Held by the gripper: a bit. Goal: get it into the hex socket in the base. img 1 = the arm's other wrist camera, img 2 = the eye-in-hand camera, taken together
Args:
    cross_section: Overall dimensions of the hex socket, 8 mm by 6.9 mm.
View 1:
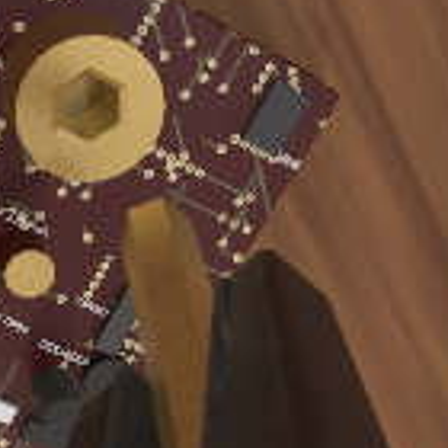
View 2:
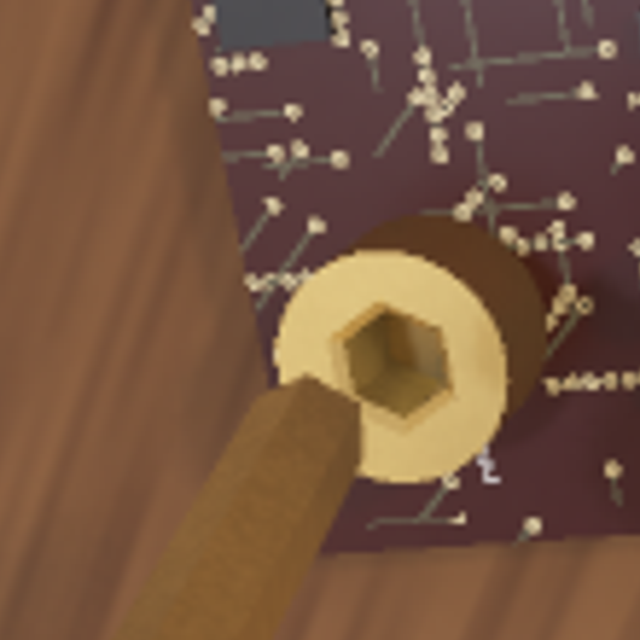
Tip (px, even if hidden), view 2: x=312, y=424
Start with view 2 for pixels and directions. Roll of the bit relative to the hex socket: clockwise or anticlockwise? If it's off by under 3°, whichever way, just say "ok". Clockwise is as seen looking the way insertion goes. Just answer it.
Clockwise
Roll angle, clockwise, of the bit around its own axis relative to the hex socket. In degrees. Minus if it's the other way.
9.9
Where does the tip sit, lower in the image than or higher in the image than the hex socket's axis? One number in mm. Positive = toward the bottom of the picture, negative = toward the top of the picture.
-4.2
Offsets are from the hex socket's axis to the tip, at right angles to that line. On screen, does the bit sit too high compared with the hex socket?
Yes
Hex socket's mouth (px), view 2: x=391, y=368
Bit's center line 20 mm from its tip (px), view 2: x=220, y=591
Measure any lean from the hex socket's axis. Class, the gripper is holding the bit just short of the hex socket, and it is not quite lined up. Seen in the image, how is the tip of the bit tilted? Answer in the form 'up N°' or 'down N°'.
up 7.6°
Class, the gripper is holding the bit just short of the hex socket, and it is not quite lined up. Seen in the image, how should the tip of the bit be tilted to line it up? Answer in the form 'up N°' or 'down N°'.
down 7.6°
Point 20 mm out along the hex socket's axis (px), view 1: x=135, y=173
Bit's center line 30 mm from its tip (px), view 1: x=189, y=364
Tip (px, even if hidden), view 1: x=155, y=230
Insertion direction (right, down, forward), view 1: [-0.33, -0.48, 0.82]
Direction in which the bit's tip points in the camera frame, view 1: [-0.17, -0.48, 0.86]
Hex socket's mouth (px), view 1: x=91, y=110
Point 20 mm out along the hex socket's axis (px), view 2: x=286, y=467
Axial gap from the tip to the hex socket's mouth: 23.1 mm
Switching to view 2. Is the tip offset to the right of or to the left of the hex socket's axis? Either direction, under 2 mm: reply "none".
Right
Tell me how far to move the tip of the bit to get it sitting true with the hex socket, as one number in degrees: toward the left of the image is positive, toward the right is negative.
-5.6°
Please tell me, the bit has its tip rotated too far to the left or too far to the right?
Too far to the left.
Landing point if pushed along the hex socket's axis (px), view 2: x=432, y=313
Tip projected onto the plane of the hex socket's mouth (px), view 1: x=103, y=152
